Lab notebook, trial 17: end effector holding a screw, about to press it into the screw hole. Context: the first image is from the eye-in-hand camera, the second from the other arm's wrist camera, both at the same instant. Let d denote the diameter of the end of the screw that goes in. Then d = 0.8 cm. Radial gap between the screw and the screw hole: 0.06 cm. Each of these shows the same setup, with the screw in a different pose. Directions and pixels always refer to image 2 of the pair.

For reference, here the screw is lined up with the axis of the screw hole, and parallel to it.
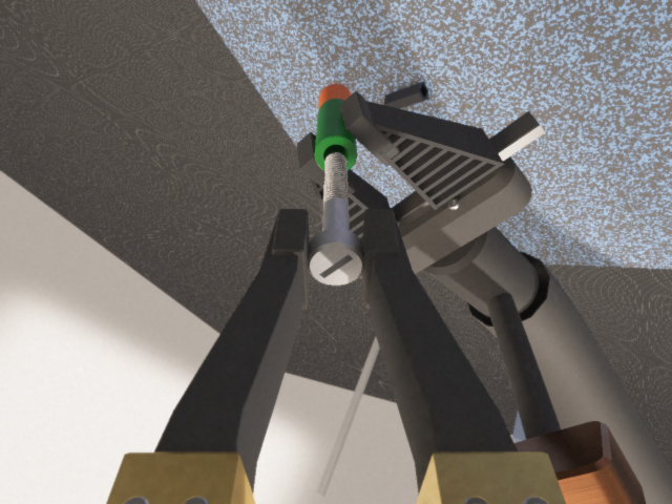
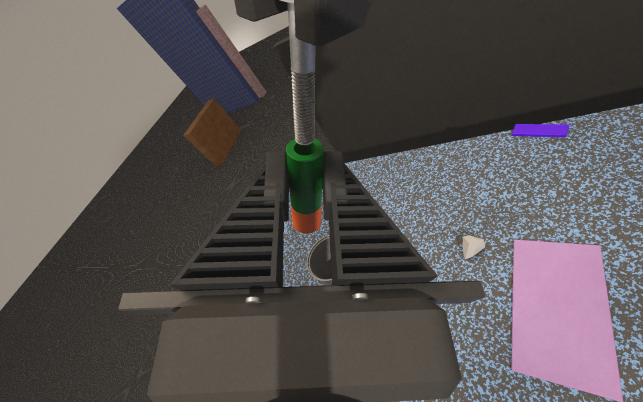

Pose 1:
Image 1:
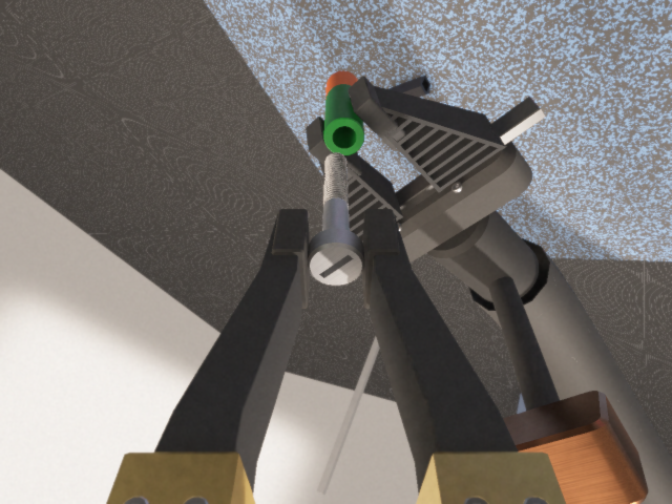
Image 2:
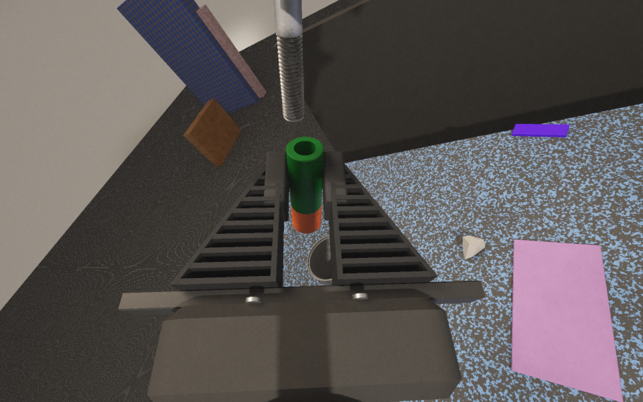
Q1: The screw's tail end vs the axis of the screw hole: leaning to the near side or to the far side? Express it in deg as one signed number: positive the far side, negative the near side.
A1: 0
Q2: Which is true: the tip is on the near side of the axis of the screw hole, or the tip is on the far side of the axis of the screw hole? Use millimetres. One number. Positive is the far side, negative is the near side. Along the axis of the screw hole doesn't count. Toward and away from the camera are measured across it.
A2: 1
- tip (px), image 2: (293, 116)
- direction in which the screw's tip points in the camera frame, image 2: [-0.03, 0.64, 0.77]

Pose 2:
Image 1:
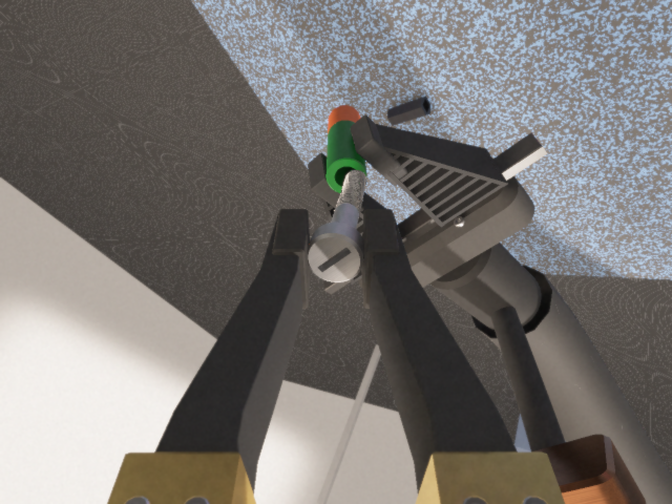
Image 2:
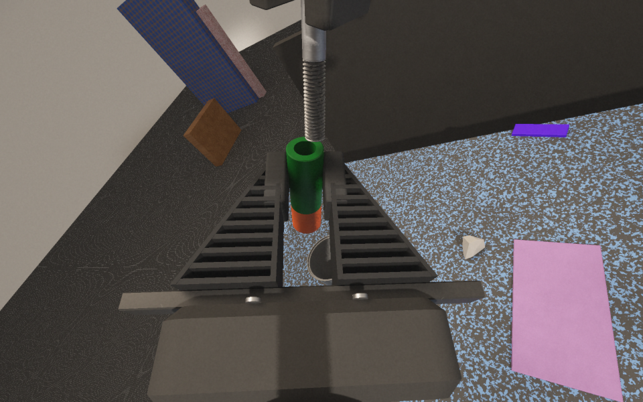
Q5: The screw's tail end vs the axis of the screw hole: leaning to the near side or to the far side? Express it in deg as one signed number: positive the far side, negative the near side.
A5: 12
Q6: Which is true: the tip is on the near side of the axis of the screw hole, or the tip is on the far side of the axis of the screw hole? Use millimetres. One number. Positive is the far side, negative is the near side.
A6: -1
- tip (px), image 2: (314, 137)
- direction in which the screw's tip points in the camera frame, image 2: [-0.01, 0.78, 0.62]
